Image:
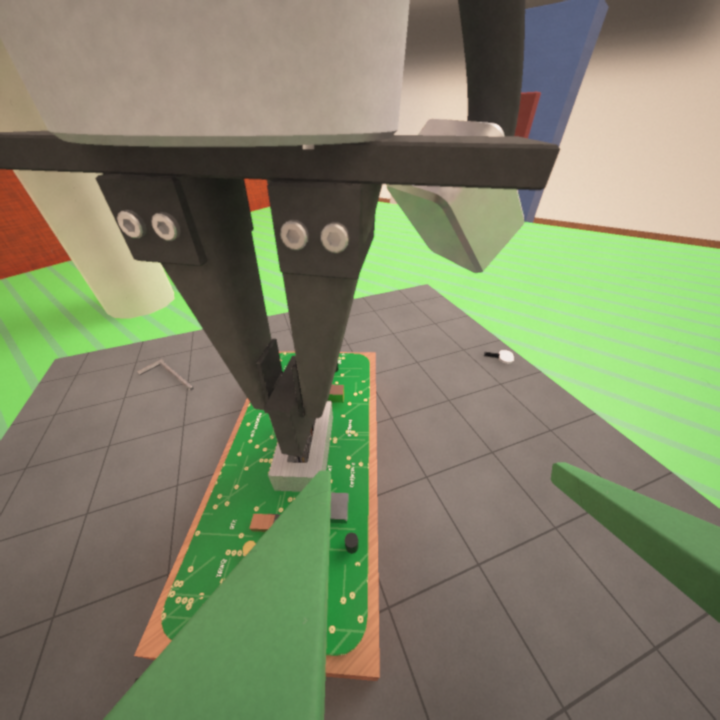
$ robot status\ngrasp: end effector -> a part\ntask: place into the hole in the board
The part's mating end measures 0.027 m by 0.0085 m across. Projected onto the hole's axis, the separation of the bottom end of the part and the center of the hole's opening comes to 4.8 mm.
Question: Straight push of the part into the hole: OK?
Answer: Not yet. Twist the part 7° counterclockwise, as seen from its rear end. Then push it straight in.
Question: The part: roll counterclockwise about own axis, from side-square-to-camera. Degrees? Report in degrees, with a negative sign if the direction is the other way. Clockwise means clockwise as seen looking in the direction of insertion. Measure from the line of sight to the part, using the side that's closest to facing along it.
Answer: -28
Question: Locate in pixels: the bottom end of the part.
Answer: (301, 427)
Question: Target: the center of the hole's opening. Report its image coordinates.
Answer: (303, 434)
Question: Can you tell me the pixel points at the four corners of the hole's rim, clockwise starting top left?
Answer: (299, 410), (317, 410), (307, 463), (286, 462)
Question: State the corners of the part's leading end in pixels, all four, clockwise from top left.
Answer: (301, 403), (319, 405), (301, 457), (280, 454)
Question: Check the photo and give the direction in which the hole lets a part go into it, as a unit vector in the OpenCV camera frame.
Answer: [0.03, 0.76, 0.65]
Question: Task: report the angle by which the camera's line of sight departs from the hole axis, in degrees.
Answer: 37°
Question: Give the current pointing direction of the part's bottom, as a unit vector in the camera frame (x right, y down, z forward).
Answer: [0.03, 0.76, 0.65]
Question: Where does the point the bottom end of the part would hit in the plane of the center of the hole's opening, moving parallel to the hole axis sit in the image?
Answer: (303, 434)
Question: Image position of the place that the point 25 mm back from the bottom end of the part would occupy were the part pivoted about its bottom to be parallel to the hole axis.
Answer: (292, 386)
